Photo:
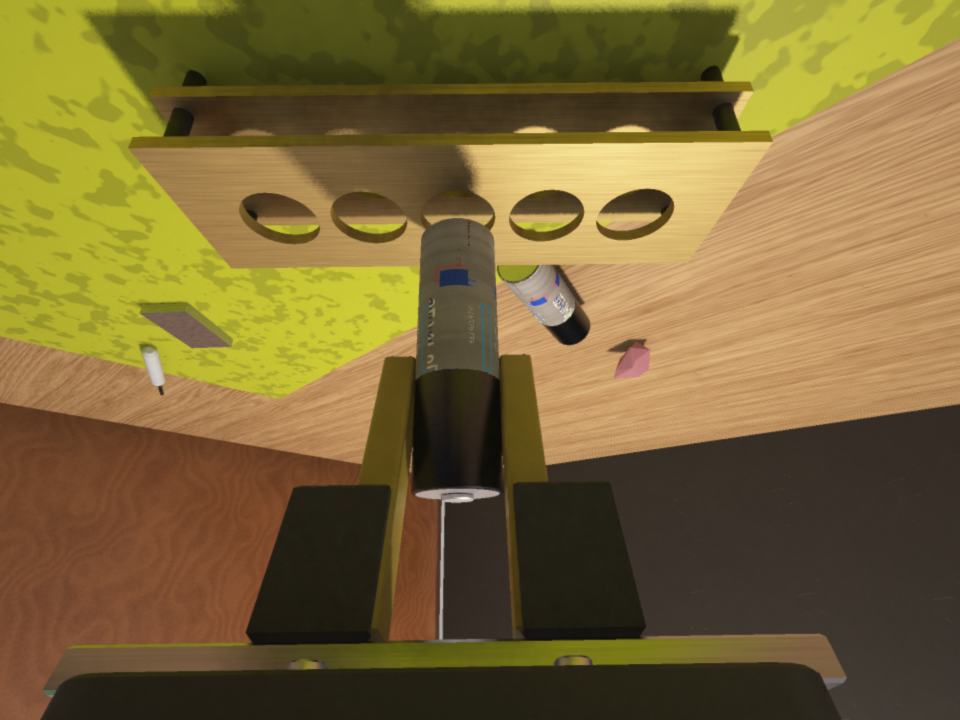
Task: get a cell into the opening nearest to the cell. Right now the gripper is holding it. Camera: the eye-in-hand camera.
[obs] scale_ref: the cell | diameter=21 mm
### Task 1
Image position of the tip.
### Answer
(457, 242)
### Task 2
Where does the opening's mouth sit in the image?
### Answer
(458, 218)
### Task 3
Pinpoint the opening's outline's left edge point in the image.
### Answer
(420, 217)
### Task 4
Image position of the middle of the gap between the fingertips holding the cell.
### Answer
(458, 366)
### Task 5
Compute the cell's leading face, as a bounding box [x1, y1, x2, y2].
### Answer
[421, 217, 494, 263]
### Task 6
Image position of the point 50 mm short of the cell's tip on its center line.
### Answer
(457, 409)
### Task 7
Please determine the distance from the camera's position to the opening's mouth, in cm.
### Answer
13.9 cm
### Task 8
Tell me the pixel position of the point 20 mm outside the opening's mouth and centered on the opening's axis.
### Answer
(457, 275)
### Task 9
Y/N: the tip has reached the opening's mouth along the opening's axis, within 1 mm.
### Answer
no
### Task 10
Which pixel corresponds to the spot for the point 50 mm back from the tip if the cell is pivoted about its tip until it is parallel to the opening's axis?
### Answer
(456, 409)
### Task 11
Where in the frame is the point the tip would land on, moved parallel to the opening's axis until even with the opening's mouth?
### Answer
(458, 218)
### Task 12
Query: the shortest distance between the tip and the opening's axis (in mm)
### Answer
0.1 mm
